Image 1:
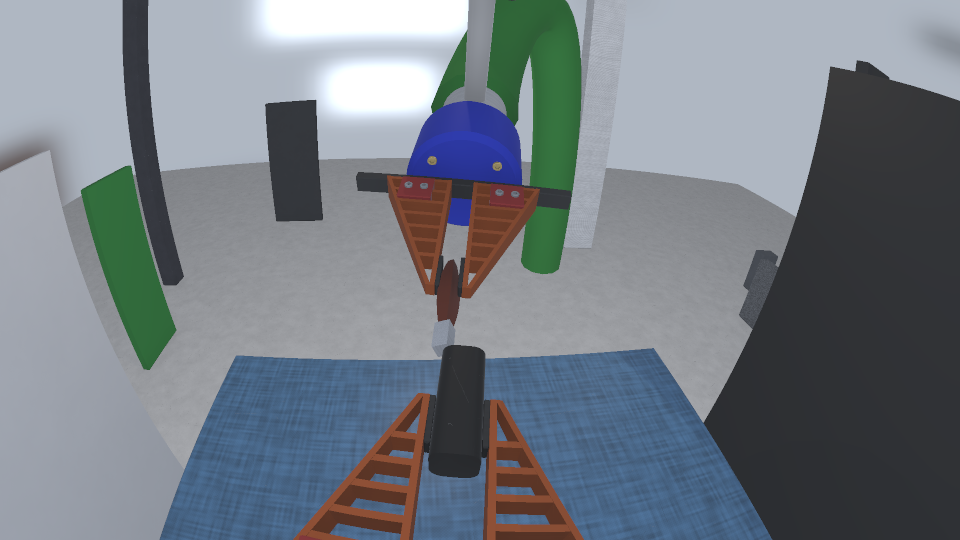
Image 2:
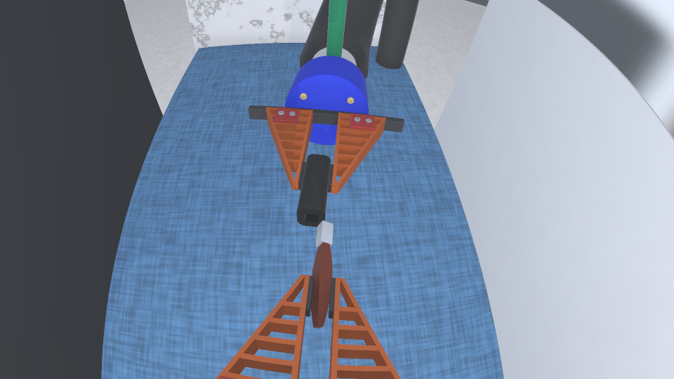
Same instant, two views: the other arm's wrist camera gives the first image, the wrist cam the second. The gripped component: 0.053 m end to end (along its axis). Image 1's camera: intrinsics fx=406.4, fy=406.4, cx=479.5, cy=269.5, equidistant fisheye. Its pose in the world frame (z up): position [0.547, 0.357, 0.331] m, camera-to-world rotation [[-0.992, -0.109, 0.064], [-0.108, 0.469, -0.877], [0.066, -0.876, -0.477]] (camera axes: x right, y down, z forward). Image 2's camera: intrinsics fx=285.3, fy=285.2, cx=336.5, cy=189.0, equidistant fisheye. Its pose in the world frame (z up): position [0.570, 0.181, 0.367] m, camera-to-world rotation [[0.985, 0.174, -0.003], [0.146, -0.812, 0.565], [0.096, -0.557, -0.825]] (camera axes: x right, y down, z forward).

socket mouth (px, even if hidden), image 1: (462, 361)
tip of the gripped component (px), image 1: (442, 350)
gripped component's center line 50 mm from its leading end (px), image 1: (452, 267)
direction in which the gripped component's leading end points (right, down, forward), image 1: [-0.02, 0.59, -0.80]
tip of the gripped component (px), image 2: (325, 224)
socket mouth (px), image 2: (311, 218)
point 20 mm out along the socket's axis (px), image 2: (307, 251)
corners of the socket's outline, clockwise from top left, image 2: (305, 213), (318, 215), (318, 222), (305, 221)
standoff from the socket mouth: 0.0037 m
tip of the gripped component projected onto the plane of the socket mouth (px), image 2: (325, 219)
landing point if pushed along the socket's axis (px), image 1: (441, 358)

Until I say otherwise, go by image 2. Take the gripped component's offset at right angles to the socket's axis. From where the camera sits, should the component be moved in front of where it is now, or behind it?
behind

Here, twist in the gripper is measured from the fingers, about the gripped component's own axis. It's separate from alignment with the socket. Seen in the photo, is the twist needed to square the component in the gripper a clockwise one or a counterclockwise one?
It's a counterclockwise twist.

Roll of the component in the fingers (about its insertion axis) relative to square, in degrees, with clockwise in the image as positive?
24°

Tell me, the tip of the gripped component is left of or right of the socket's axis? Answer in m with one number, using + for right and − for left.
0.0074

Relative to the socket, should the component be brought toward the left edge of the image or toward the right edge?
It should be brought toward the left edge.

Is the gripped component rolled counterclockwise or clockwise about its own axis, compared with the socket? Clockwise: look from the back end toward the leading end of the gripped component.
clockwise

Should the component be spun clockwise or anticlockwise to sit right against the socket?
anticlockwise

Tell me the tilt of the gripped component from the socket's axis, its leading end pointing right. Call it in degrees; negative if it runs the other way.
-1
